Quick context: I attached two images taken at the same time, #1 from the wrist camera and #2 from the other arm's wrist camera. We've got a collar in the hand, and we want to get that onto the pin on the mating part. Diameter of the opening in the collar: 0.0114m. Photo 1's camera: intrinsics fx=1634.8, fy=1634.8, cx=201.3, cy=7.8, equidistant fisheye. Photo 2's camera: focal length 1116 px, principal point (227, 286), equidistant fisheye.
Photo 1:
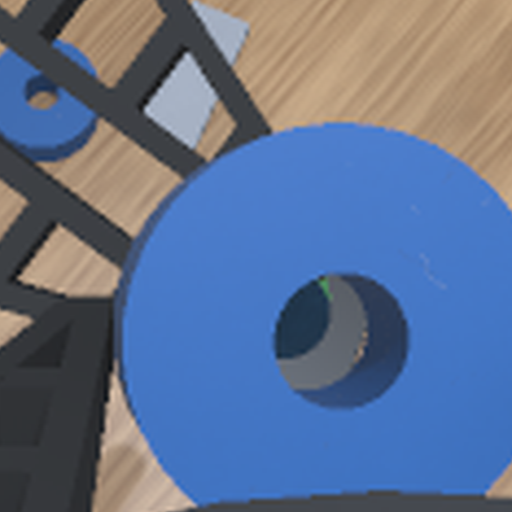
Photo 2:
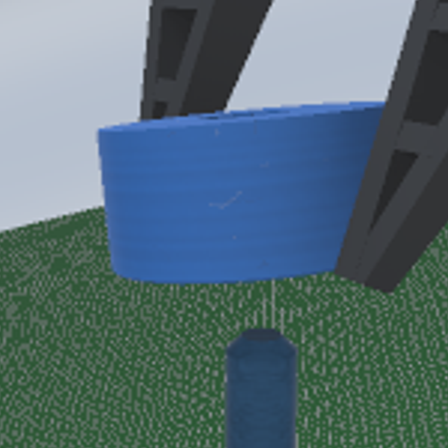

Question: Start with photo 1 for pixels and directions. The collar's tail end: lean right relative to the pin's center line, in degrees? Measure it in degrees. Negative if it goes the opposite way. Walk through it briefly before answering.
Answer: Leading end at (307, 329)
10 mm back along its center line: (326, 335)
If it were straight, that would be at (309, 337)
The difference has a component of 16.8 px right
At about 11.52 px/mm, that's 16.8 / 11.52 = 1.5 mm
Its tail end leans asin(1.5 / 10) = 9° that way, so its leading end points left
Answer: 9
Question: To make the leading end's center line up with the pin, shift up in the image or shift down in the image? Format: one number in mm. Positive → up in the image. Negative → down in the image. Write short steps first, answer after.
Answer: Leading end at (307, 329), pin at (285, 314)
Gap along the axis ≈ 9.8 mm
Pushed straight on, it lands at (304, 322)
Its miss has a component of 7.4 px down in the image
Scale that way ≈ 10.05 px/mm
Offset = 7.4 / 10.05 = 0.7 mm
Answer: 0.7
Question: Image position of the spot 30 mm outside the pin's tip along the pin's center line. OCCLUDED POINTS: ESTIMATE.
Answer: (288, 337)
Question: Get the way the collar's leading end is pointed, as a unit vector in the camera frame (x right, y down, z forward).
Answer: [-0.10, 0.14, 0.99]
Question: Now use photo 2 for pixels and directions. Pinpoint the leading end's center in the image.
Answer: (257, 254)
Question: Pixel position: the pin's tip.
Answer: (261, 334)
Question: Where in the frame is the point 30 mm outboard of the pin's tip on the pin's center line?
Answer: (263, 94)
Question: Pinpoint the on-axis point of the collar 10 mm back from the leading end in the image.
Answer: (250, 174)
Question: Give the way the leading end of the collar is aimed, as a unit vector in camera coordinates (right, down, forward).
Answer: [0.09, 0.98, 0.19]
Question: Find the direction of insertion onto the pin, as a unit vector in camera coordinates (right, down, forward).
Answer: [0.00, 0.95, 0.30]
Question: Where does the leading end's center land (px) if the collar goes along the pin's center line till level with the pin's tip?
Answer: (256, 329)
